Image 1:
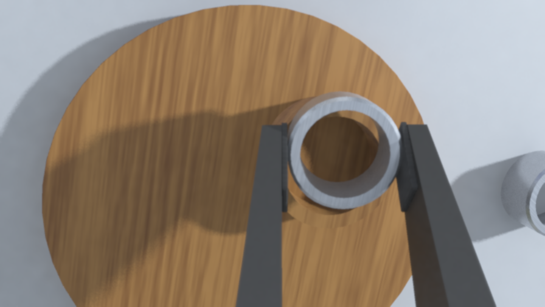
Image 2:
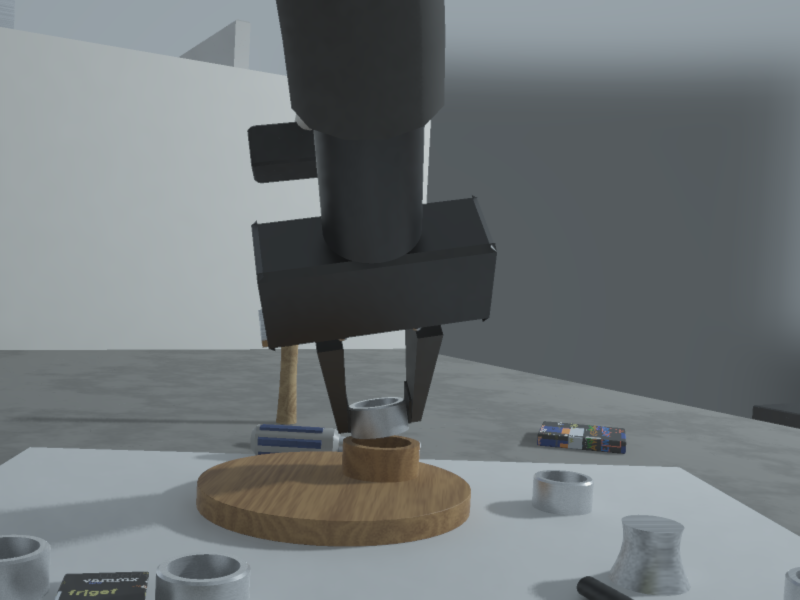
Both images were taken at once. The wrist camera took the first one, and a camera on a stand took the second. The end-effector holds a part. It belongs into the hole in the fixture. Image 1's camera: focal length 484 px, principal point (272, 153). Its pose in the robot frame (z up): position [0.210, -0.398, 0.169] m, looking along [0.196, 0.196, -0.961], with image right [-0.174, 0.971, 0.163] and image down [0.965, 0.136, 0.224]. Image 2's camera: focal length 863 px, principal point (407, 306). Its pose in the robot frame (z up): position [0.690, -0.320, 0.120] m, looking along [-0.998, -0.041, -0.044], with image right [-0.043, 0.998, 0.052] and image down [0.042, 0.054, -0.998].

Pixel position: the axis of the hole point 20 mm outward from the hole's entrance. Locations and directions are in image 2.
(383, 403)

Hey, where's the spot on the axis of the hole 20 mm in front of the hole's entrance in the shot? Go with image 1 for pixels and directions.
(355, 185)

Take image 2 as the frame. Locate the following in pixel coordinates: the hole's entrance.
(381, 441)

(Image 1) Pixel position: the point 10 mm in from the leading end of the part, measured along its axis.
(342, 150)

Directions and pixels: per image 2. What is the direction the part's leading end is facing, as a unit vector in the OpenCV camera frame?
[0.13, 0.99, 0.06]

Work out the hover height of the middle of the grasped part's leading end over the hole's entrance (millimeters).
3.6 mm

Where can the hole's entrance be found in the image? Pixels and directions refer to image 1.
(334, 166)

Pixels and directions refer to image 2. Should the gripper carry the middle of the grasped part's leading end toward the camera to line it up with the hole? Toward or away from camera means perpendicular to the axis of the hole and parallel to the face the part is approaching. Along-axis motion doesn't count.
yes

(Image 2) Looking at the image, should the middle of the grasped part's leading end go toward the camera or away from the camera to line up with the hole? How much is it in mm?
toward, 8.2 mm

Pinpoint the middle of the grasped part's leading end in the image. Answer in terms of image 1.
(338, 143)

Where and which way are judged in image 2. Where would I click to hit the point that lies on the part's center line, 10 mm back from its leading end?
(377, 413)

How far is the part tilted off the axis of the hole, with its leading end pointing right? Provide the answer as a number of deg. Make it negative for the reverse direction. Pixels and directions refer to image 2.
+10

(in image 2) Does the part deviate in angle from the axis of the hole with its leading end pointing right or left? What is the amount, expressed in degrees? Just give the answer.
right, 10°

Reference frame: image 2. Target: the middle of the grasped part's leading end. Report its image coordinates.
(380, 431)

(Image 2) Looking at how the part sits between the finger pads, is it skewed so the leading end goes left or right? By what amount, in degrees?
0°

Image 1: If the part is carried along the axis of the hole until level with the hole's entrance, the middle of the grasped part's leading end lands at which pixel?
(334, 140)

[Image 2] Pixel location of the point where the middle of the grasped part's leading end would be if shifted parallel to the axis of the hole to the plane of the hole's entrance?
(379, 438)

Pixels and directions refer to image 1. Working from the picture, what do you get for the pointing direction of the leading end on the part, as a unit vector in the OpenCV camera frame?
[0.02, -0.22, 0.98]
